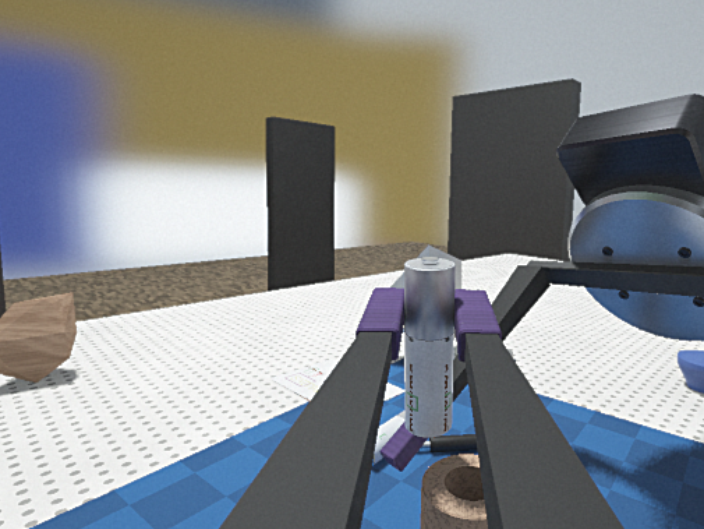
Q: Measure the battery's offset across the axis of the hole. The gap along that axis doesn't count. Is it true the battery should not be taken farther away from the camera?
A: Yes
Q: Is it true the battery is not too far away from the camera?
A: No
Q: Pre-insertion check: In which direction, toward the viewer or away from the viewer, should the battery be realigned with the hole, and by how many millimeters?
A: Toward the viewer, 12.4 mm
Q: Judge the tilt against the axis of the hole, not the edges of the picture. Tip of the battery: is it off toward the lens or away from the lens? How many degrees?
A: Away from the lens, 5°
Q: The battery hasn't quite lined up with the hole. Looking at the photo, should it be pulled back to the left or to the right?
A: It should be pulled back to the right.
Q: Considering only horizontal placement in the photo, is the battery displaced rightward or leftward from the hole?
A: It's displaced leftward.
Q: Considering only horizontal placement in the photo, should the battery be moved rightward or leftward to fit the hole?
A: It should be moved rightward.
